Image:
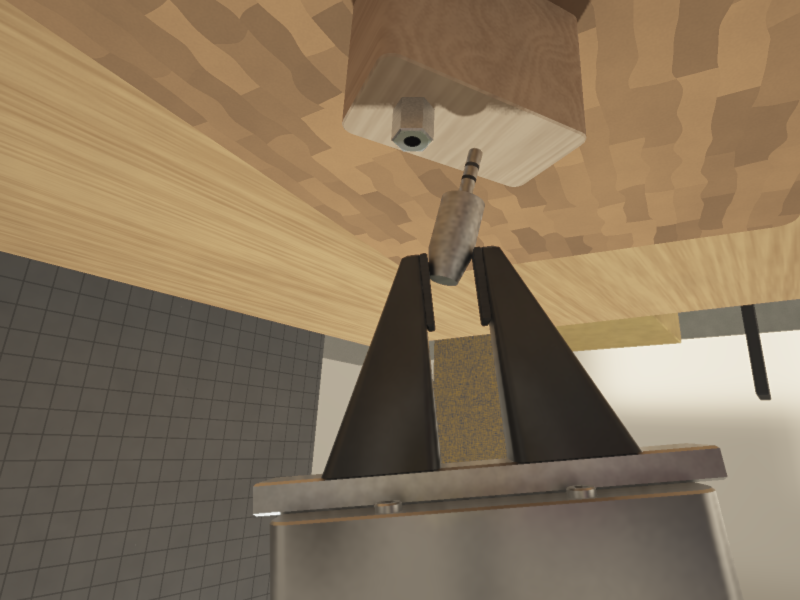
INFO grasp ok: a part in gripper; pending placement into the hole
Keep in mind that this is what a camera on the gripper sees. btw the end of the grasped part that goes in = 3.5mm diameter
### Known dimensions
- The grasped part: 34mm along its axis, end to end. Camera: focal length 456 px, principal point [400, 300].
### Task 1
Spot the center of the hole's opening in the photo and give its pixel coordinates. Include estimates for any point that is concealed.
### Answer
[412, 141]
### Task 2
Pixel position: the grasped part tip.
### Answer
[476, 150]
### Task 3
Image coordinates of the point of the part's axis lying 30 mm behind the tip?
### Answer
[447, 263]
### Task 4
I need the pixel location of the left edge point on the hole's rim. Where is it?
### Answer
[403, 141]
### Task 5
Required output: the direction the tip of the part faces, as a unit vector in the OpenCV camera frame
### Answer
[0.26, -0.94, 0.22]
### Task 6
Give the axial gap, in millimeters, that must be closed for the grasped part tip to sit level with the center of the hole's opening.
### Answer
1.3 mm
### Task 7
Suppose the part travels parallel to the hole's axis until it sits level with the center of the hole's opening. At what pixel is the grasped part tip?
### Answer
[476, 146]
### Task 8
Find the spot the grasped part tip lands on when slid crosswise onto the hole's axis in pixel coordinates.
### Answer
[412, 146]
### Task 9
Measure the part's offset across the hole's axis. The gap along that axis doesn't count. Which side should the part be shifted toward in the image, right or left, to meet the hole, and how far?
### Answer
Left, 15.6 mm
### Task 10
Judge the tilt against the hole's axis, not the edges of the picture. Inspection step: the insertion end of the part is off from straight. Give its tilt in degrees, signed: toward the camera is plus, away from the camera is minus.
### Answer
2°
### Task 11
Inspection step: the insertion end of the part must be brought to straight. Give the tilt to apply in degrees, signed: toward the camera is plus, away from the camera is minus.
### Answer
-2°
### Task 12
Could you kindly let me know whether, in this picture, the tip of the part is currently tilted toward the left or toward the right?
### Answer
The tip is tilted toward the right.
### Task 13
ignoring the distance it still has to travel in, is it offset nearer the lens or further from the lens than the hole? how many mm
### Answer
further from the lens, 2.0 mm
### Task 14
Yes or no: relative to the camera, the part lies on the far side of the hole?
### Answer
Yes
